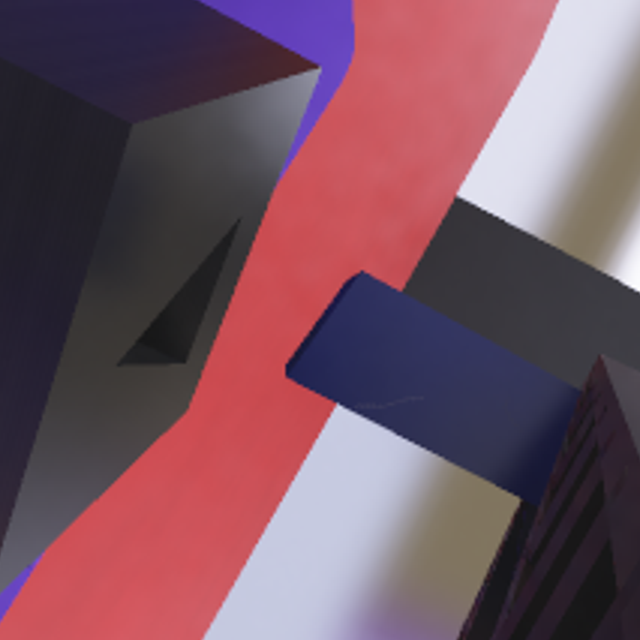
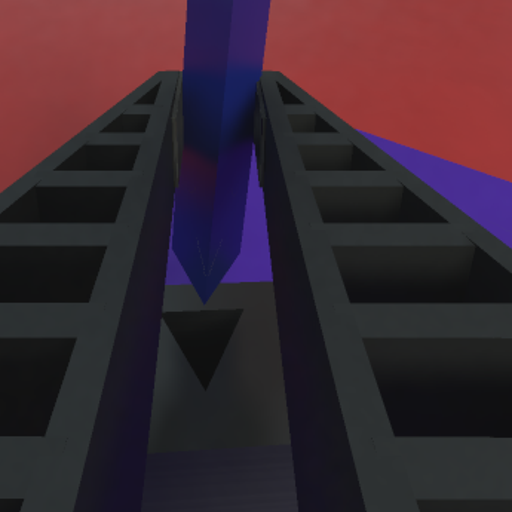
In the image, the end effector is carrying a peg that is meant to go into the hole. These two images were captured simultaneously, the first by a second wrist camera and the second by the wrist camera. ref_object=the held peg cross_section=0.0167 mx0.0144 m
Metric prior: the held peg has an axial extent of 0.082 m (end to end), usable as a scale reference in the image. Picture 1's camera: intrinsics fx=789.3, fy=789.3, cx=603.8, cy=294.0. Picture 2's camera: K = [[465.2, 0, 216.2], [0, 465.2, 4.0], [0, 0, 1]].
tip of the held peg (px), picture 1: (310, 338)
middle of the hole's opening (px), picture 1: (184, 313)
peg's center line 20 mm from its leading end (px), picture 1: (466, 420)
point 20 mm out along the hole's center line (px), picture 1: (363, 398)
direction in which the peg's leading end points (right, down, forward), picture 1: [-0.85, -0.49, -0.17]
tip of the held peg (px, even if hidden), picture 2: (205, 270)
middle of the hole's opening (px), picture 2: (203, 334)
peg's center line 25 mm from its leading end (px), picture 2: (213, 181)
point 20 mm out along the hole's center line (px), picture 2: (205, 266)
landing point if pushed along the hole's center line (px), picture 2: (203, 306)
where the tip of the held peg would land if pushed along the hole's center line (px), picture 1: (215, 292)

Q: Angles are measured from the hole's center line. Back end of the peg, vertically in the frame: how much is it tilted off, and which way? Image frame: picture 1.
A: 2°, down

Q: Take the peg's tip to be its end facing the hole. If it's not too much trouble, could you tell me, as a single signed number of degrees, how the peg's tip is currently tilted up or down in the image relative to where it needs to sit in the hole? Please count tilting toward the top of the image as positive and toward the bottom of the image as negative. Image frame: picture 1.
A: +2°

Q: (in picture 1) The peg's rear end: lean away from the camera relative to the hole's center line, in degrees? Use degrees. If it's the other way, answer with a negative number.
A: 1

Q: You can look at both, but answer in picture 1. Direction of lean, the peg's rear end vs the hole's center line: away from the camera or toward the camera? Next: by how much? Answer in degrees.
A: 1 deg away

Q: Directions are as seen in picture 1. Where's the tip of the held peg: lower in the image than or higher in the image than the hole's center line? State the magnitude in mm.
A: 3.3 mm higher

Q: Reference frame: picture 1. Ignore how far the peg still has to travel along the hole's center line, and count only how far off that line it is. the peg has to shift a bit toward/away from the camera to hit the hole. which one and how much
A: toward, 5.9 mm

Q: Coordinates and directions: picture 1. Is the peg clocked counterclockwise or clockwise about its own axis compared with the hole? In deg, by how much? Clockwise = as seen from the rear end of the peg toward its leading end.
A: 4 deg clockwise
